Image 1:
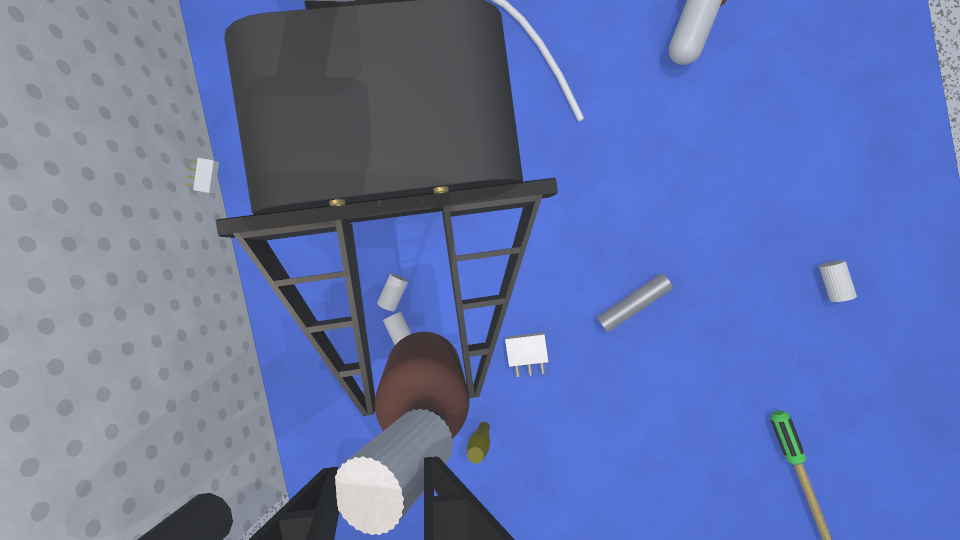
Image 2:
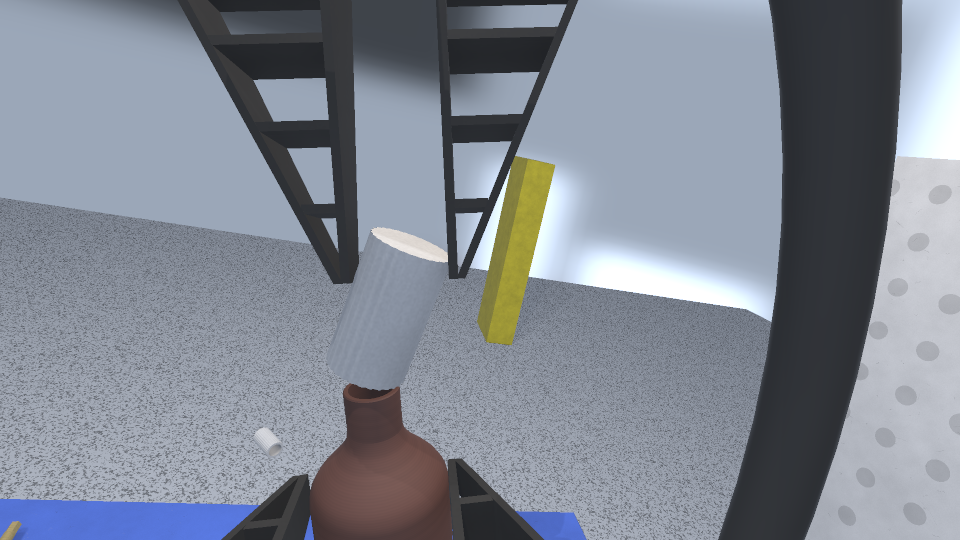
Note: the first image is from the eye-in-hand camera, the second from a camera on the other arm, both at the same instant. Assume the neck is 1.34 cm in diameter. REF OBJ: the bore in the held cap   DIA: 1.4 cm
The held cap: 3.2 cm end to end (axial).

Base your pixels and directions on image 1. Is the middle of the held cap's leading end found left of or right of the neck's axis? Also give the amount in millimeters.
right, 0.7 mm
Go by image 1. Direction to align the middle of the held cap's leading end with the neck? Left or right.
left
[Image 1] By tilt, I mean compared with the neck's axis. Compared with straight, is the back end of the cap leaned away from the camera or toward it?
Away from the camera
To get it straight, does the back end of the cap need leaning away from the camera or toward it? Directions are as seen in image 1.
Toward the camera
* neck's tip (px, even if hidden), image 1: (421, 432)
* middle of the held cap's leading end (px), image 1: (423, 439)
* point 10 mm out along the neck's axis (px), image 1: (421, 446)
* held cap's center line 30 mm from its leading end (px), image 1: (371, 491)
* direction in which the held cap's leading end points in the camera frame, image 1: [0.30, -0.07, 0.95]
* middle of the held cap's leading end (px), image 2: (366, 366)
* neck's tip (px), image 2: (371, 387)
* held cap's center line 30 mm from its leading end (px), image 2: (409, 251)
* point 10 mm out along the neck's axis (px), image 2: (367, 349)
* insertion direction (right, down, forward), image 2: [0.03, 0.97, 0.25]
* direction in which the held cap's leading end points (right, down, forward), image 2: [-0.37, 0.90, 0.22]
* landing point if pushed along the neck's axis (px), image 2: (368, 387)
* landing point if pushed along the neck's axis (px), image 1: (423, 432)
